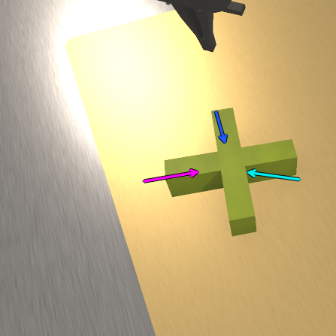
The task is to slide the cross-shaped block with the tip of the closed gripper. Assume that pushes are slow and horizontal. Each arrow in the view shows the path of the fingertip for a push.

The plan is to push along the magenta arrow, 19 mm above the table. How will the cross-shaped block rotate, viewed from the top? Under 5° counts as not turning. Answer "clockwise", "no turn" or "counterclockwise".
no turn
